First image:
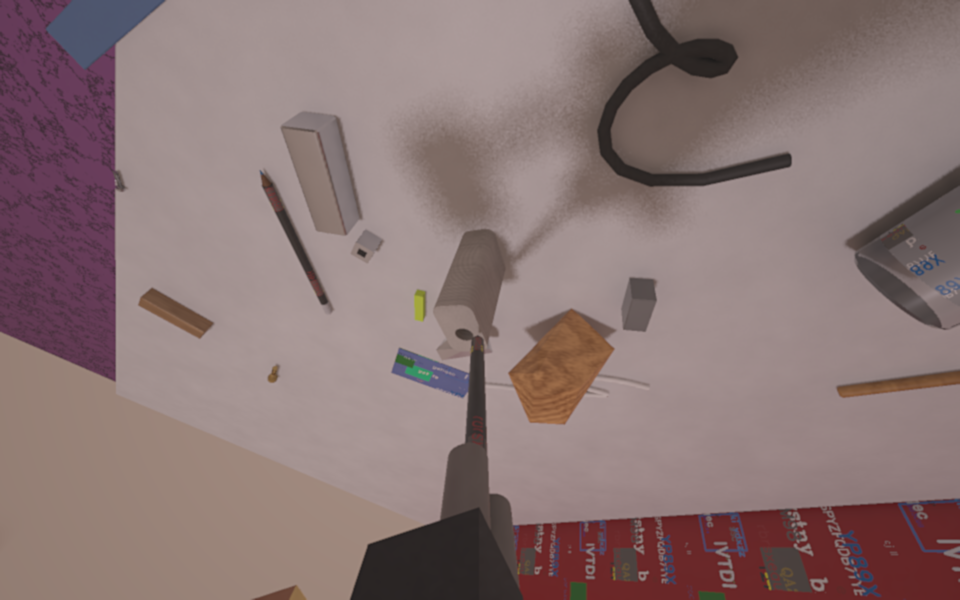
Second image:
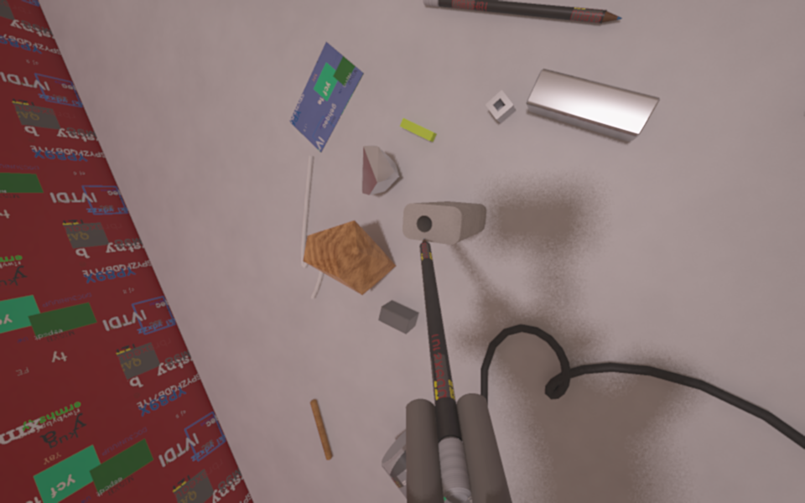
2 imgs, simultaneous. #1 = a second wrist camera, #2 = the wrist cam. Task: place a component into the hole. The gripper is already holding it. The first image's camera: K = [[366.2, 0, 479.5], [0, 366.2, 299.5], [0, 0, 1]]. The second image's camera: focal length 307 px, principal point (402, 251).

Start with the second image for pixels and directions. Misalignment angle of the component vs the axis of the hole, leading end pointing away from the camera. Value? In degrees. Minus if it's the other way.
20.5
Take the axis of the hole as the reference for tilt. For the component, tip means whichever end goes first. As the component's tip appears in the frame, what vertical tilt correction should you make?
Tip tilted down
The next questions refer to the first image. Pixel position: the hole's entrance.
(464, 334)
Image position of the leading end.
(477, 335)
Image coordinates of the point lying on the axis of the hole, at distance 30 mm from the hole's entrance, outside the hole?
(451, 378)
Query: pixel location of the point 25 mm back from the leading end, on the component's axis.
(477, 352)
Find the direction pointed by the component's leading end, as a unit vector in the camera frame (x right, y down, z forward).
[0.00, -0.25, 0.97]
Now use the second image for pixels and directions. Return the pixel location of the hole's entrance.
(424, 223)
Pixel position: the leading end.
(424, 238)
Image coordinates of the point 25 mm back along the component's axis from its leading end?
(426, 259)
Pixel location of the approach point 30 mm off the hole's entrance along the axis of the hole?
(403, 228)
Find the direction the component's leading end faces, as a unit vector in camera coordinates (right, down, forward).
[0.00, -0.51, 0.86]
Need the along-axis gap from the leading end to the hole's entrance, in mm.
2.1
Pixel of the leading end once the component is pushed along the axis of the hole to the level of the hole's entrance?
(425, 238)
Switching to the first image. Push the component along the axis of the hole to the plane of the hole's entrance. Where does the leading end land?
(478, 332)
